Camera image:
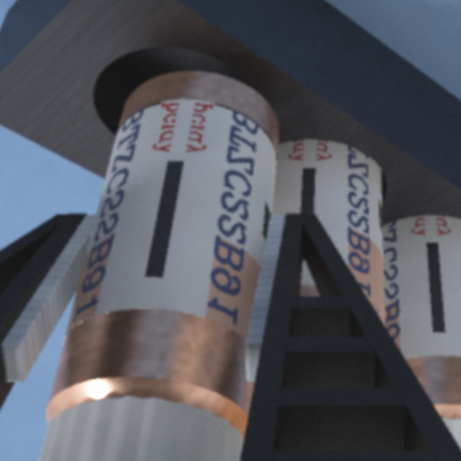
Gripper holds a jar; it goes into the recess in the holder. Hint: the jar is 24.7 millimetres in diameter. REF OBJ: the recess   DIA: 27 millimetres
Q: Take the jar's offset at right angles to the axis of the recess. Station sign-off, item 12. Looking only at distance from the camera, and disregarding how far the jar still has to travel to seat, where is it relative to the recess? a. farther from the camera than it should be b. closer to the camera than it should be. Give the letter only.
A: b

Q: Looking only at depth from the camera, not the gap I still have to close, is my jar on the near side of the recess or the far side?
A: It's on the near side.

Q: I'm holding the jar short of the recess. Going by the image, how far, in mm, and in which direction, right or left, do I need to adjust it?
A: 4.6 mm, left

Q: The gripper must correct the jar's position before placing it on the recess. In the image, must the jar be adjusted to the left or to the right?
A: To the left

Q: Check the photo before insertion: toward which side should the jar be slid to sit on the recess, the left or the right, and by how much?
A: The left, 4.6 mm
